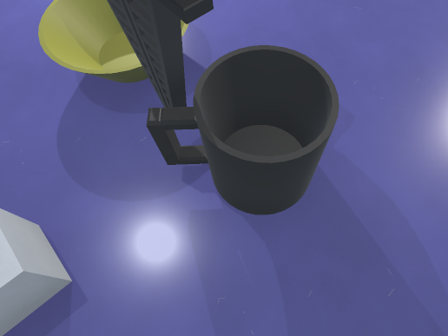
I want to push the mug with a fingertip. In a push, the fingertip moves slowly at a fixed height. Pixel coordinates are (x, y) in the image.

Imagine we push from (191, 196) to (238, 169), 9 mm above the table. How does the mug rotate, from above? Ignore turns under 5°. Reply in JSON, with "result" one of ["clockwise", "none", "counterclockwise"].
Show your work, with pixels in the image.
In the image, it goes mostly right.
The center of mass is at (253, 143). Projected to the push's height, it's at (253, 161).
The push's line passes through the center of mass.
Pushing right, through the center of mass, slides it with almost no turn.
Answer: {"result": "none"}
